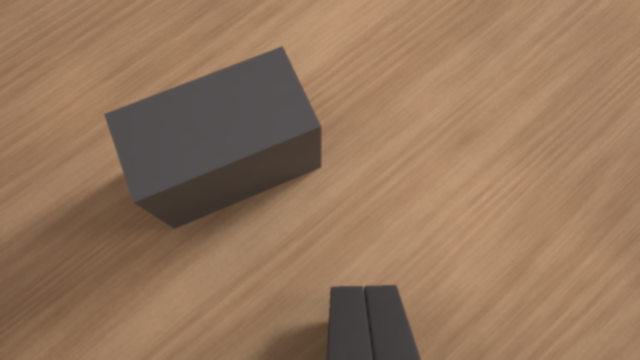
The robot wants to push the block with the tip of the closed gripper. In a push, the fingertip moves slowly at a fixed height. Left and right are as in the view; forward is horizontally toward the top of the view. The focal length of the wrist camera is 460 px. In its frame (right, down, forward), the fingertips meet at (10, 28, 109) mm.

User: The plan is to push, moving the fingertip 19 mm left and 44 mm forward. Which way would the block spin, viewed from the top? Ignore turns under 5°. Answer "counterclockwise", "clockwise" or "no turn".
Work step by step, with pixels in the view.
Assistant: The push goes from (363, 300) to (286, 128).
In the view, it goes mostly up.
The center of mass is at (224, 143). Projected to the push's height, it's at (231, 156).
The push's line passes right of the center of mass.
Pushing up, right of the center of mass, turns it counterclockwise.
Answer: counterclockwise
